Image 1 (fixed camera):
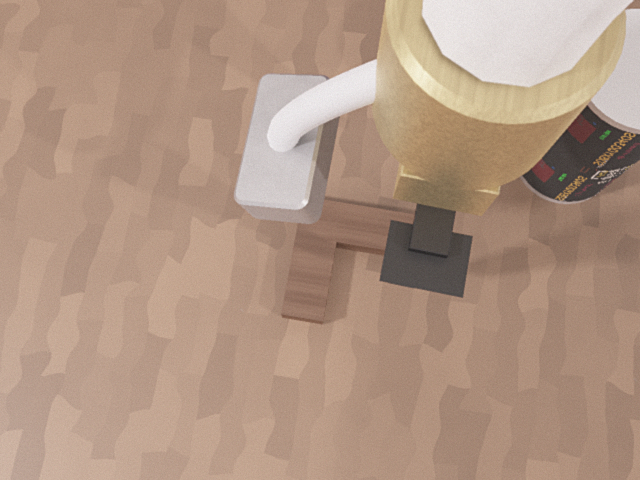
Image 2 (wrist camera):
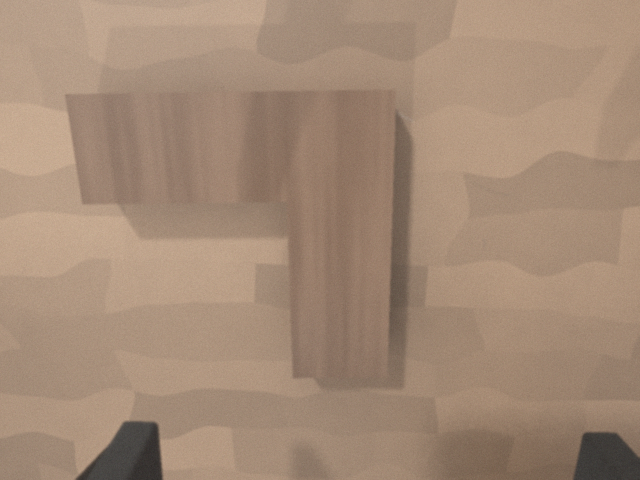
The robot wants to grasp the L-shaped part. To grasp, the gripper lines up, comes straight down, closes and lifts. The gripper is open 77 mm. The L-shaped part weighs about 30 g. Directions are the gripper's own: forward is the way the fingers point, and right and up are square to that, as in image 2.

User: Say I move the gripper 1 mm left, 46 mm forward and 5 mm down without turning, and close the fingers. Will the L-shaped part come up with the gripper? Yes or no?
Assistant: Yes
